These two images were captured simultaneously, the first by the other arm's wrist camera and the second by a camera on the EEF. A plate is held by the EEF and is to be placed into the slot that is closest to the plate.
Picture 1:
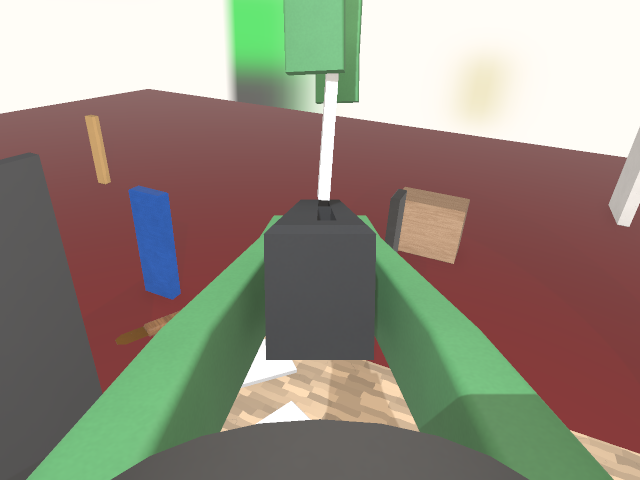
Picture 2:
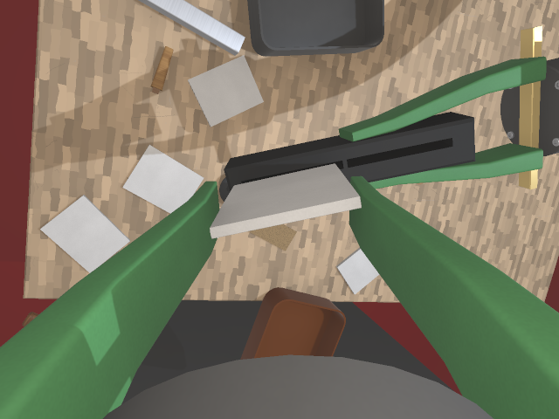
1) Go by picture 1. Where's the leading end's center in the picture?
(322, 197)
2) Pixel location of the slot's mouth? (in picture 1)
(323, 202)
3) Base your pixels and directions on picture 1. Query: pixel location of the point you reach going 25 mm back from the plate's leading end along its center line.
(326, 144)
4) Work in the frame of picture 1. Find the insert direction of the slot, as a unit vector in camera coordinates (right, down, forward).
[0.00, 0.99, 0.14]
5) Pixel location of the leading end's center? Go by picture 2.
(284, 178)
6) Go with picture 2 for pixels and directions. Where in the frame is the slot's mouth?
(292, 174)
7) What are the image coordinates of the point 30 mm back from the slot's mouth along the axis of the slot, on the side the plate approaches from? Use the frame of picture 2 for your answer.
(293, 190)
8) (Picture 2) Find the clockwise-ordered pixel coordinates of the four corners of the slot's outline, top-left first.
(241, 181), (342, 160), (343, 168), (243, 189)
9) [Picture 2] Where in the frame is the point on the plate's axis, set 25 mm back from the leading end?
(284, 188)
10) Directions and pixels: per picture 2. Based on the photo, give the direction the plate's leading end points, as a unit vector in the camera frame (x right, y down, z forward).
[0.02, -0.29, 0.96]
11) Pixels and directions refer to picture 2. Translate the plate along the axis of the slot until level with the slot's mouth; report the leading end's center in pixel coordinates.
(284, 177)
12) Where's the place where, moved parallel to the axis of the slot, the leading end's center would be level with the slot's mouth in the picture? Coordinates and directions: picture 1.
(322, 202)
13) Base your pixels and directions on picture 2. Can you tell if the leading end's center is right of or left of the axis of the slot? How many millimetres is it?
4 mm left
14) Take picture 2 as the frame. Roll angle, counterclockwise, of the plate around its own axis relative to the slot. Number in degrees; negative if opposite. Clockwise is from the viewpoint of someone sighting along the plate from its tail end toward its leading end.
+1
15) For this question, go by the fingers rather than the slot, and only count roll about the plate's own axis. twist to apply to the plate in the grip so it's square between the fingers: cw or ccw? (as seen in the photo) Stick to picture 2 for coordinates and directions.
cw
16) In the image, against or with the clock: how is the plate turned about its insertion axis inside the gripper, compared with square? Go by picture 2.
against the clock
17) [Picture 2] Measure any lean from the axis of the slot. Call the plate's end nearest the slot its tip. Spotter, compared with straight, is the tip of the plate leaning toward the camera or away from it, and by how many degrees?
Away from the camera, 4°
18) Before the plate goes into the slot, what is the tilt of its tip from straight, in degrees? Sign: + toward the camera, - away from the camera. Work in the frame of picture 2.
-4°
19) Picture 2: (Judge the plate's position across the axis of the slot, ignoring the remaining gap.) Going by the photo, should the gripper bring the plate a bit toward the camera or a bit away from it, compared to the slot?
A bit toward the camera, 1 mm.
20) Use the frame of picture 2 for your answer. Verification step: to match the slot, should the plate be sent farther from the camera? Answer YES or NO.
NO
